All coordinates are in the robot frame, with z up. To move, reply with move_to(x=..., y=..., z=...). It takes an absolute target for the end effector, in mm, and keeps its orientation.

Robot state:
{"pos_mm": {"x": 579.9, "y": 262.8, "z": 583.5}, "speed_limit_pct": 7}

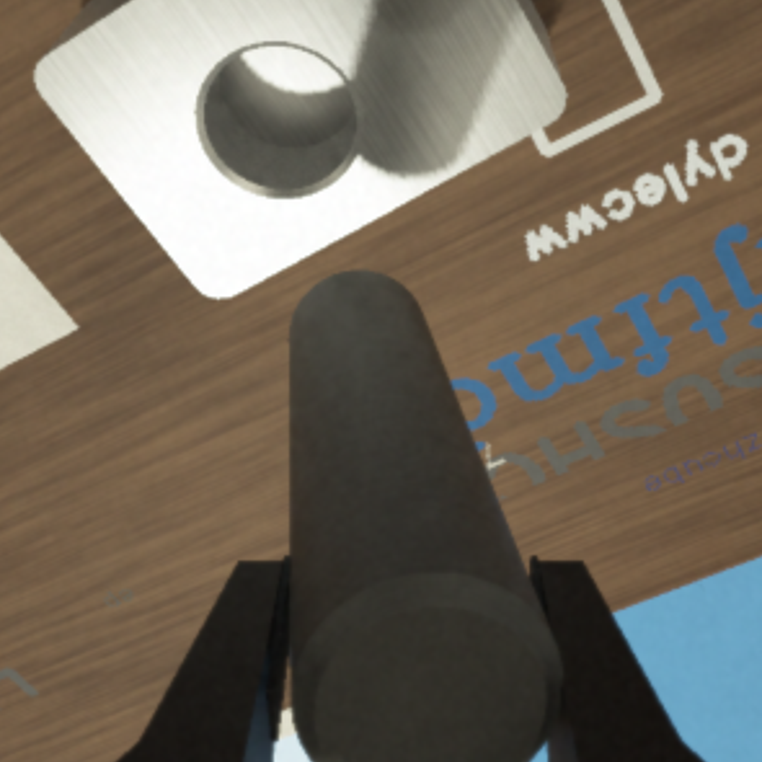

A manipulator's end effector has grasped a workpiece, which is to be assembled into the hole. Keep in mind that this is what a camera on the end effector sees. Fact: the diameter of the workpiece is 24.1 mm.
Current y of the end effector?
262.8 mm

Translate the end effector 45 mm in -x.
move_to(x=534.9, y=262.8, z=583.5)
